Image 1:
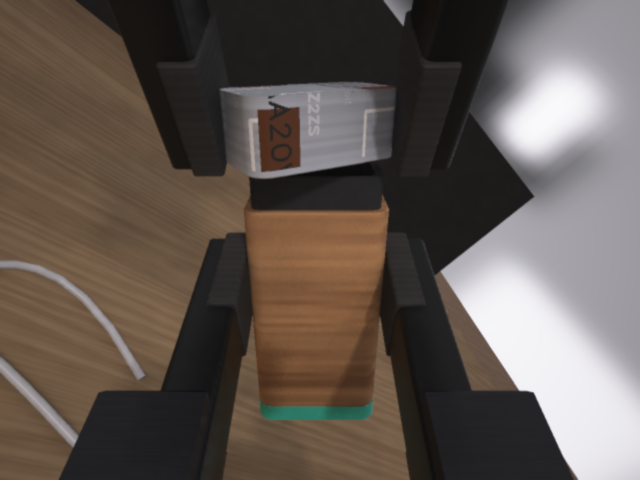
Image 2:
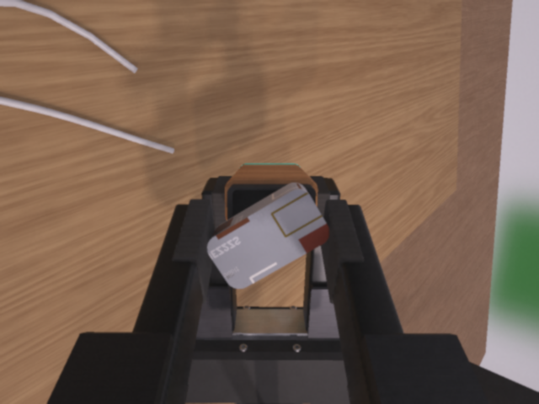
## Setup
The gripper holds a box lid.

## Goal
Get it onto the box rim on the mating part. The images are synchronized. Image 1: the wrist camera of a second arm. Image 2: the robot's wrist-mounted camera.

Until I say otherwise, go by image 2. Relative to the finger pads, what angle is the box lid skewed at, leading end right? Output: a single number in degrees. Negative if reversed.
0

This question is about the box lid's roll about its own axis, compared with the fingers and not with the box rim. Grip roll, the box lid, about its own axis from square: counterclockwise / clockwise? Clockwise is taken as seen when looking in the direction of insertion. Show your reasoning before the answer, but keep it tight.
Across its leading end, its midline runs from (224, 252) to (312, 201)
Square in the fingers, that would run from (216, 227) to (319, 227)
So it's rolled about 31° counterclockwise
Answer: Counterclockwise

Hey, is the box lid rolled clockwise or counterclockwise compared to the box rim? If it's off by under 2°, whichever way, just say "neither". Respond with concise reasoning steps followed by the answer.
Across its leading end, its midline runs from (224, 252) to (312, 201)
Matched to the box rim, that would run from (216, 227) to (319, 227)
So it's rolled about 31° counterclockwise
Answer: Counterclockwise

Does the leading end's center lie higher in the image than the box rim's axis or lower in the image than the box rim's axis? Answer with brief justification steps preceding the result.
Leading end at (268, 227), box rim at (271, 207)
Gap along the axis ≈ 5.1 mm
Pushed straight on, it lands at (268, 224)
Its miss has a component of 16.6 px toward the bottom of the picture
Scale that way ≈ 2.15 px/mm
Offset = 16.6 / 2.15 = 7.7 mm
Answer: Lower
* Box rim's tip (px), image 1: (316, 168)
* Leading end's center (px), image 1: (311, 158)
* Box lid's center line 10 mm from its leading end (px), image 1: (310, 122)
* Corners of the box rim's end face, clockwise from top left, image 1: (256, 160), (376, 160), (385, 177), (247, 177)
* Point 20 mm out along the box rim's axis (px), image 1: (316, 100)
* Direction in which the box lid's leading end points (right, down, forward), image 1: [0.00, 0.90, 0.43]
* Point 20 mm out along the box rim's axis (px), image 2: (271, 218)
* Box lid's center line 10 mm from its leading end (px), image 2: (268, 233)
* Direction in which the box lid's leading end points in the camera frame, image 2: [0.01, -0.19, 0.98]
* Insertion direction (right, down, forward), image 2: [0.01, -0.19, 0.98]
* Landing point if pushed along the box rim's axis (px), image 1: (311, 175)
